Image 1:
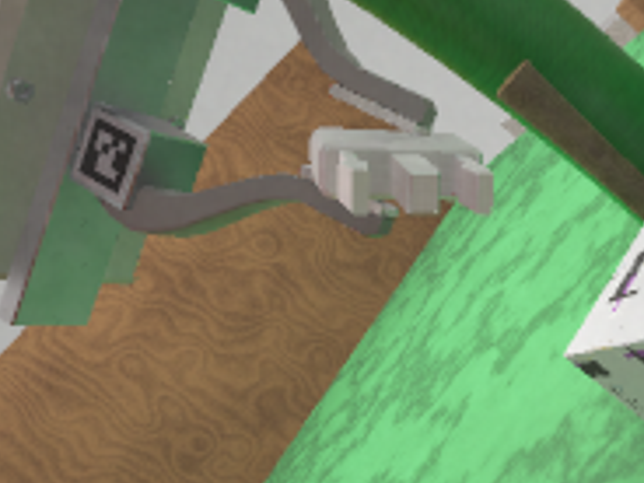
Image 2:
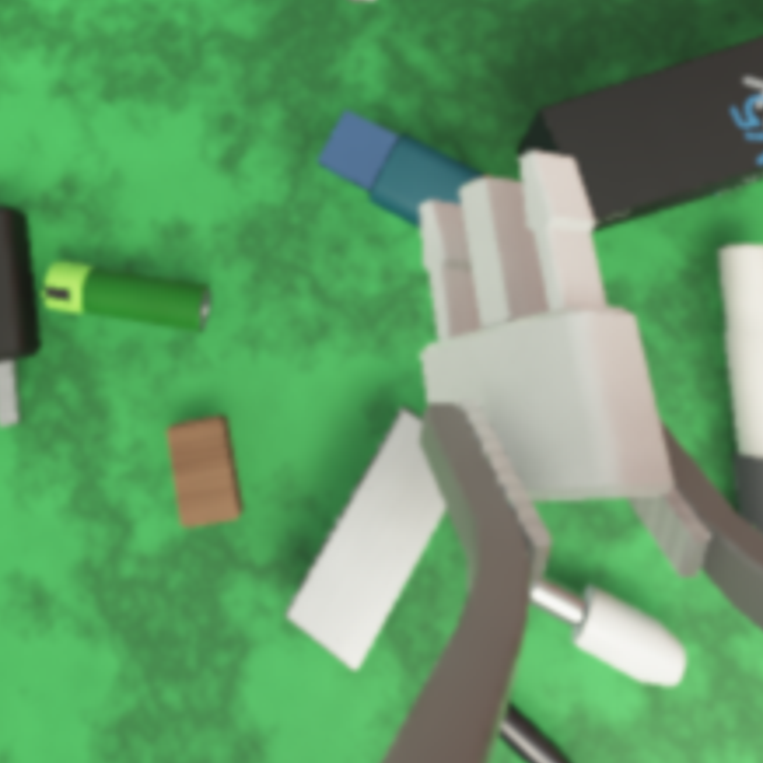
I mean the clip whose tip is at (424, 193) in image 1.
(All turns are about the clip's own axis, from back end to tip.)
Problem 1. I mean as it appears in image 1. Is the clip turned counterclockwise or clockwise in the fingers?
Counterclockwise

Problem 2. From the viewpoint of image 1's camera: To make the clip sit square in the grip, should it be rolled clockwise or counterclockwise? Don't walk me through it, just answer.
Clockwise

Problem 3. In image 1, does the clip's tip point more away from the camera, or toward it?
Toward
